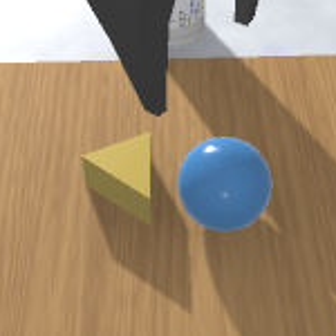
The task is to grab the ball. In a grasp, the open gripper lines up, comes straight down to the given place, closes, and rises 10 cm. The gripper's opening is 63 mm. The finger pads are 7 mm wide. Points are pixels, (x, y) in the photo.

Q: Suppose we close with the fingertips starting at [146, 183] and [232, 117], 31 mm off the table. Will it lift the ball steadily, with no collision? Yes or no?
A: No
